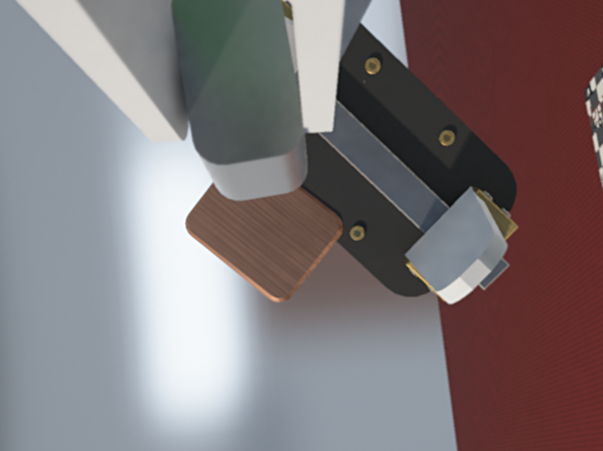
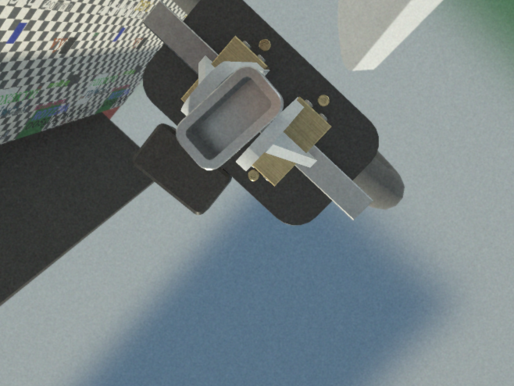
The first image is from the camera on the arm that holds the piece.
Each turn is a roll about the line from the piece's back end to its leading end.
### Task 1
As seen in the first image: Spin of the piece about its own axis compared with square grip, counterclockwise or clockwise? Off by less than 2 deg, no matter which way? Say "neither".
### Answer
Counterclockwise

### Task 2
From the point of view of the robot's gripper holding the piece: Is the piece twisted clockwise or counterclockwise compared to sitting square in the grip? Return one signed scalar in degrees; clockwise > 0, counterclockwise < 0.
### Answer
-6

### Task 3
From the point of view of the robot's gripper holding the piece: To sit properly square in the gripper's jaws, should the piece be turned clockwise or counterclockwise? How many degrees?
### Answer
6 deg clockwise
